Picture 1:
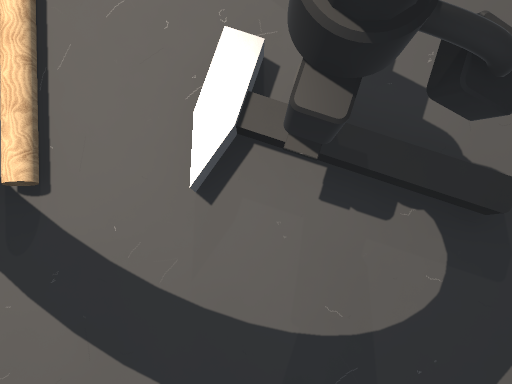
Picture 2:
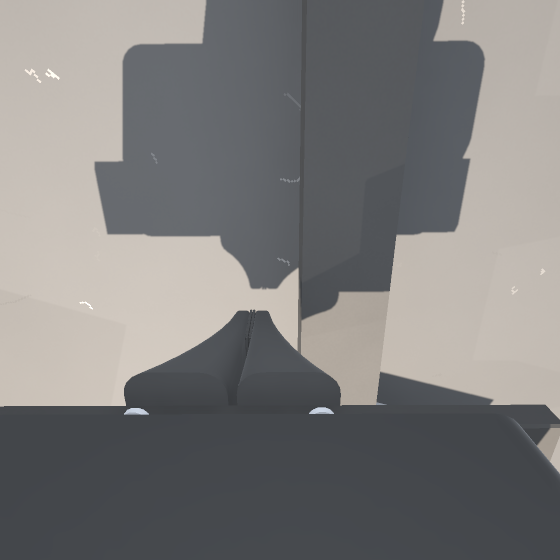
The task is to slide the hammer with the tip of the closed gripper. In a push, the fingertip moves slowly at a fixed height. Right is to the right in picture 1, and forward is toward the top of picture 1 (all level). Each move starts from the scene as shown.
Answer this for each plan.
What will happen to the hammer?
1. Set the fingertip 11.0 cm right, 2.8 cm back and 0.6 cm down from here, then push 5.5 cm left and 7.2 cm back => It slides, and turns clockwise by about 25° (seen from above).
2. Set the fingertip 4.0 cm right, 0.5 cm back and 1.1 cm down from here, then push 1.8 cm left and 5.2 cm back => It slides, and turns clockwise by about 20° (seen from above).
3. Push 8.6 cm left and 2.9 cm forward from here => It slides, and turns counterclockwise by about 40° (seen from above).
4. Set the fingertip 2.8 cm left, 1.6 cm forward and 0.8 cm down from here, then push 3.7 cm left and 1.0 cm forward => It slides, and turns counterclockwise by about 25° (seen from above).
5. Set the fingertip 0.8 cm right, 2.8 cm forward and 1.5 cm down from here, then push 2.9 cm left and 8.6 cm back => It slides, and turns clockwise by about 40° (seen from above).
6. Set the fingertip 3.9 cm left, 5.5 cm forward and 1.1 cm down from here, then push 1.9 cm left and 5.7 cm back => It slides along with almost no turn.
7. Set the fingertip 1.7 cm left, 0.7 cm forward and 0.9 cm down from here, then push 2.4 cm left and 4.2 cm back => It slides, and turns clockwise by about 35° (seen from above).
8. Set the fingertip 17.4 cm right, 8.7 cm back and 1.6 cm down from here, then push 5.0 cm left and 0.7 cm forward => It slides along with almost no turn.
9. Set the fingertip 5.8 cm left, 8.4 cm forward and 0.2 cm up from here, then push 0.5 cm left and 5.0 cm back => It slides along with almost no turn.
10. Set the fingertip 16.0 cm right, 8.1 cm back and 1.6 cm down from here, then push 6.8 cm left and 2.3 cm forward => It slides along with almost no turn.
